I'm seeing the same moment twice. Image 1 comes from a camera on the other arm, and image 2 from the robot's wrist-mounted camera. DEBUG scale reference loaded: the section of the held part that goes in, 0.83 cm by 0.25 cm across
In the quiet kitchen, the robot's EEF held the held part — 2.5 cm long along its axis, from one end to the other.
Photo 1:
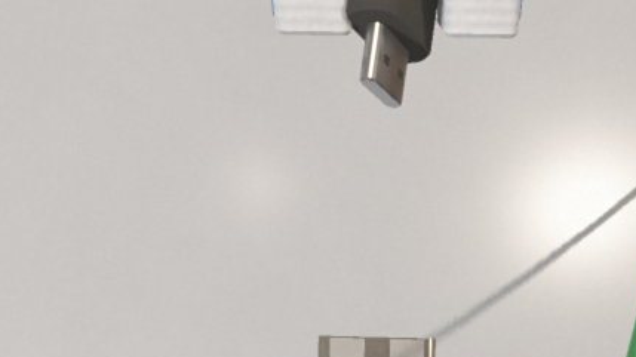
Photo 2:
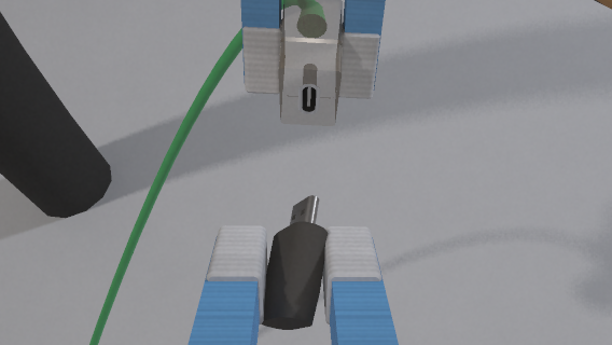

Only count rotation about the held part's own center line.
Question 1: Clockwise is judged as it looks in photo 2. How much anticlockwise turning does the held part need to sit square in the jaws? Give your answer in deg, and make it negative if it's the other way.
29

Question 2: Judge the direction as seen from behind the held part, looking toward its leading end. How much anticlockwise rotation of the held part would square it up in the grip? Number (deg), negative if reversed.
29

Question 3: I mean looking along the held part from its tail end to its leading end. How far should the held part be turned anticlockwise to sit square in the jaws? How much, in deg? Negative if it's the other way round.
29

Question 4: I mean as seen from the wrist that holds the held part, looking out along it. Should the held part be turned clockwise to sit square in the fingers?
No
